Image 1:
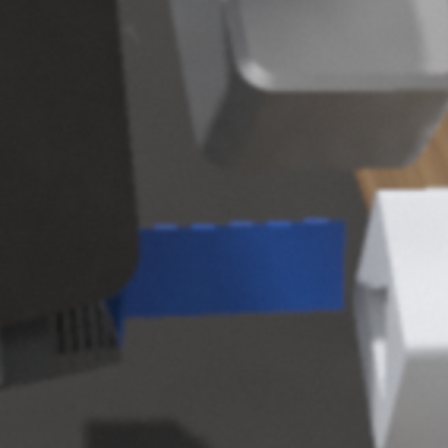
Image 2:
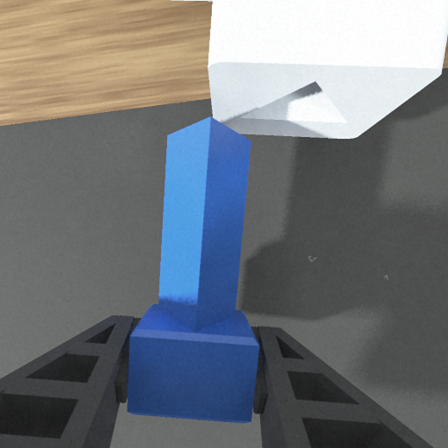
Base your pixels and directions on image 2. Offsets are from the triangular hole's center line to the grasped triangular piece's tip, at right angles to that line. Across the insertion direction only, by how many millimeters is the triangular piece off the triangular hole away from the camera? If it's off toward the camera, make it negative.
+1.0 mm
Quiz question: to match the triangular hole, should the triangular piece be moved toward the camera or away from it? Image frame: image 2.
Toward it
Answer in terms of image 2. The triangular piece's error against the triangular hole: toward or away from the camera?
Away
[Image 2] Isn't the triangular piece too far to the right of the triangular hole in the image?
No
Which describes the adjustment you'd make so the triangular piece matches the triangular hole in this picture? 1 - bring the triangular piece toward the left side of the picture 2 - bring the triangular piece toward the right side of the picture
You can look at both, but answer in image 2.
2
